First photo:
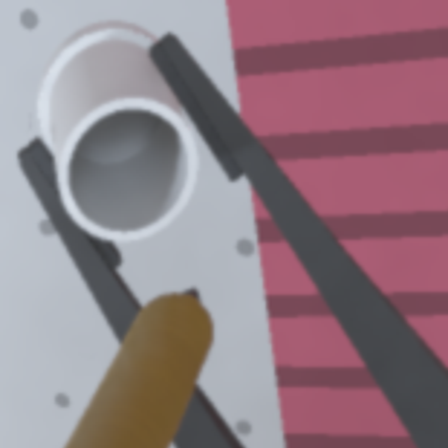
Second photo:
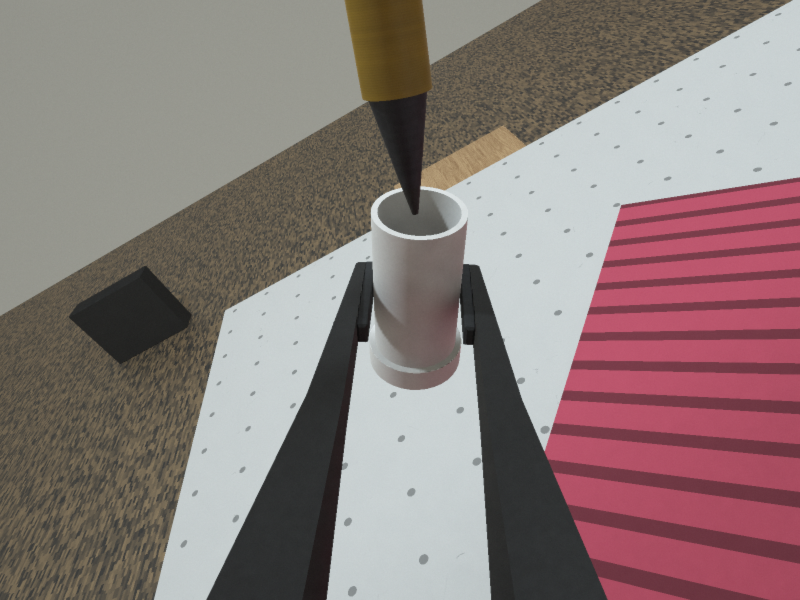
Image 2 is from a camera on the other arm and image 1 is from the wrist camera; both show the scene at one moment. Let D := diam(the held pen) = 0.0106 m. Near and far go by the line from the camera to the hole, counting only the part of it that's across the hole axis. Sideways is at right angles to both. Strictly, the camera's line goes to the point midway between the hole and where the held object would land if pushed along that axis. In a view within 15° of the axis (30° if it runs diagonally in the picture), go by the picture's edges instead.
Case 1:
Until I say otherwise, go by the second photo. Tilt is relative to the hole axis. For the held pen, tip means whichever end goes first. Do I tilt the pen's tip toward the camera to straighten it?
No.
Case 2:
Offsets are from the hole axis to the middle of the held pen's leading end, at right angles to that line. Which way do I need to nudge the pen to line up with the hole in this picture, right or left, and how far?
Right, 0.8 mm
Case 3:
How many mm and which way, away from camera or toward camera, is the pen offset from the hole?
16.6 mm toward the camera.
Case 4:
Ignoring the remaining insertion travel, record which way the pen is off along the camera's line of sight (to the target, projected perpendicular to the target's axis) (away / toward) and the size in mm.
Toward, 16.6 mm
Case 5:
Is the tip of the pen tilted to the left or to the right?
The tip is tilted to the right.
